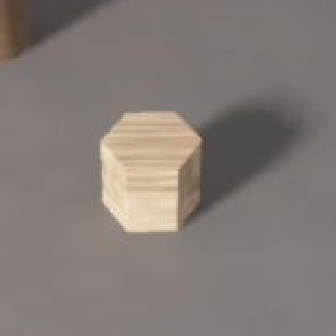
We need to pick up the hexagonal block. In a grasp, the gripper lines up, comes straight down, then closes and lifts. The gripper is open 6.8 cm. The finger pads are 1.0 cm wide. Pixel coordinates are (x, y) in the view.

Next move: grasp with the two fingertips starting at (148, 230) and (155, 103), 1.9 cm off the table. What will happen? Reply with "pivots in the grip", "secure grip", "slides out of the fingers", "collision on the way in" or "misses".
secure grip
